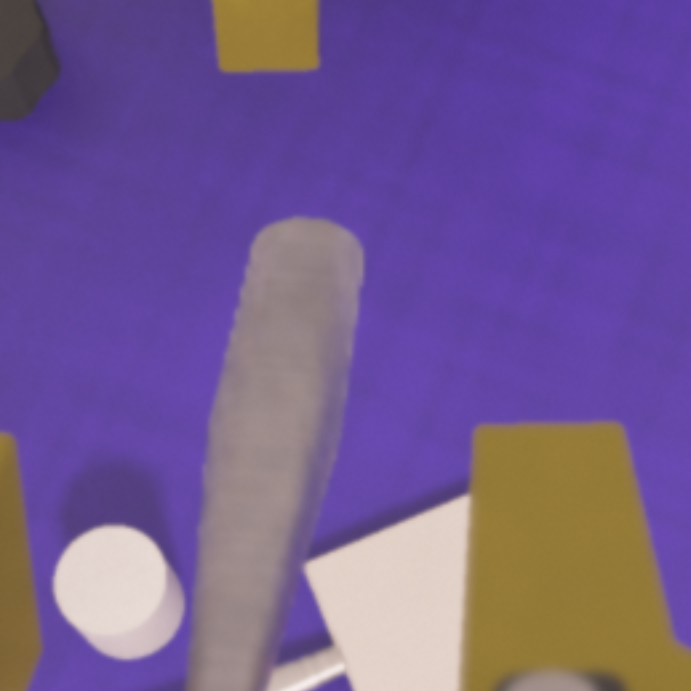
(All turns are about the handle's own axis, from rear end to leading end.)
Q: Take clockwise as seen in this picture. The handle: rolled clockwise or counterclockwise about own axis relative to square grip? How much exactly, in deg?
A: 6 degrees clockwise
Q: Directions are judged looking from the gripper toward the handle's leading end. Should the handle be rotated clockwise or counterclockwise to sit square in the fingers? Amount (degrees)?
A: 6 degrees counterclockwise
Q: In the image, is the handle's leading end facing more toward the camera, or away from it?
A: away
